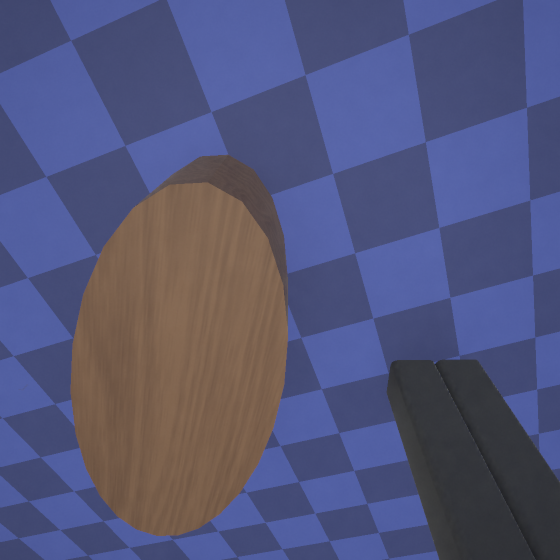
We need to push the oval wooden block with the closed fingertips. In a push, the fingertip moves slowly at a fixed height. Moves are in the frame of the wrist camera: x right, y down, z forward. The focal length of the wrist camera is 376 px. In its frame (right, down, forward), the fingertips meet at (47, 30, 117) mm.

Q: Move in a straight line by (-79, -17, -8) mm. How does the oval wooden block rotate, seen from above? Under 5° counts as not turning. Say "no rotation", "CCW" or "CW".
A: CCW

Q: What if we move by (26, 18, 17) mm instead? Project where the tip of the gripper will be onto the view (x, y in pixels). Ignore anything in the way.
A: (486, 416)

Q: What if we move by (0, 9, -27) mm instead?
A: (477, 442)

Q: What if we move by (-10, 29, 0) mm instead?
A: (397, 469)

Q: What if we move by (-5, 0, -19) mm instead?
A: (439, 395)

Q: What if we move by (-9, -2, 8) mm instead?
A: (394, 364)
